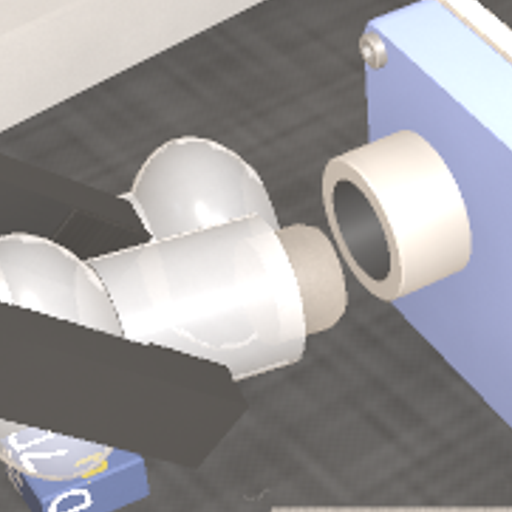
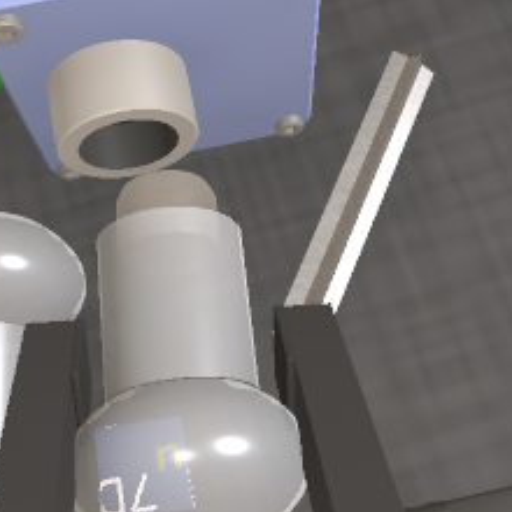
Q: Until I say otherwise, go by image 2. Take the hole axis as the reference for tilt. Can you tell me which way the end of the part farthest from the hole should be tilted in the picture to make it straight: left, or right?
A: Right

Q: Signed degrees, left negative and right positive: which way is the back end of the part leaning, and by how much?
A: -5°

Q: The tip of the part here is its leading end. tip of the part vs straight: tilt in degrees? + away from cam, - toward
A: +4°

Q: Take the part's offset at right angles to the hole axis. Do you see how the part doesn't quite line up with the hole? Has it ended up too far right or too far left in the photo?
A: It's ended up too far right.

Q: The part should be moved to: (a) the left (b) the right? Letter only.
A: a

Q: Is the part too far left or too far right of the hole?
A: right
